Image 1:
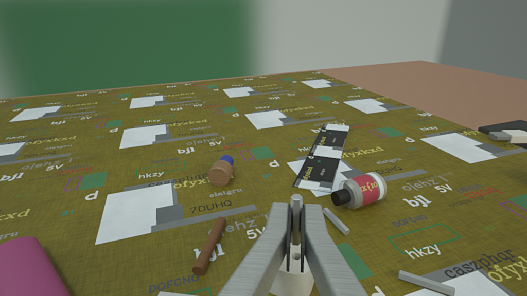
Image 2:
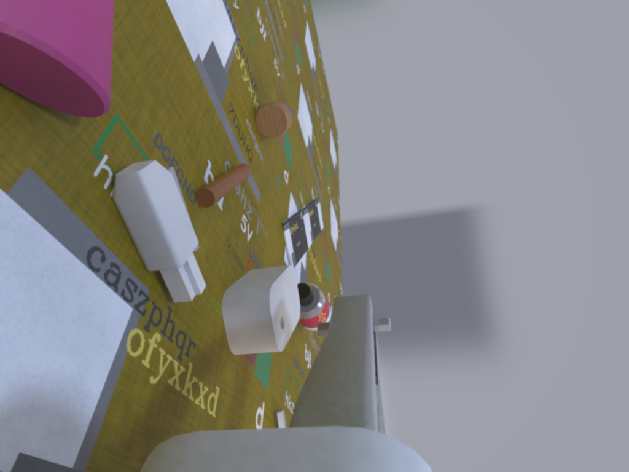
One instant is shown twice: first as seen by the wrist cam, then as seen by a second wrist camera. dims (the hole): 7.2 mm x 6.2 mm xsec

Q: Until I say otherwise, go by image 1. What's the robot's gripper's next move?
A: Twist the held part 15 degrees clockwise, as seen from its tail end. Shift the held part 0.7 mm right and 8.7 mm away from the camera. Then slide it straight in.
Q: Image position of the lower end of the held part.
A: [295, 242]
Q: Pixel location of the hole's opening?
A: [296, 256]
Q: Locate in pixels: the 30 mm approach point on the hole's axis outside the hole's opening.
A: [297, 218]
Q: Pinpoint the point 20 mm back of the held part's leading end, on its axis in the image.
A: [296, 215]
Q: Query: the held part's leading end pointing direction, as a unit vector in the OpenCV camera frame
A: [0.03, 0.91, 0.42]
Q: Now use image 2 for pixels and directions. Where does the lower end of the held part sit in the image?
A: [318, 329]
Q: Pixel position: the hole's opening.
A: [282, 322]
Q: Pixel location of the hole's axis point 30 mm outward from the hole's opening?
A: [343, 317]
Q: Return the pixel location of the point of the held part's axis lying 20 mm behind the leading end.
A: [361, 325]
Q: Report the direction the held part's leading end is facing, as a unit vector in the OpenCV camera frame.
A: [-0.98, 0.12, 0.18]
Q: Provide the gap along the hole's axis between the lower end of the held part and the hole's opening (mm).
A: 19.1
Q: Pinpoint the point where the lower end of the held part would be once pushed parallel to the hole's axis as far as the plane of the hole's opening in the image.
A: [278, 332]
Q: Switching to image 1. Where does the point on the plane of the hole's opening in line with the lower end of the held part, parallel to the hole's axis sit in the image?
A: [295, 266]
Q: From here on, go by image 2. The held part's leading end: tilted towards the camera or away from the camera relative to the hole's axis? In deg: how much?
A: 0 degrees
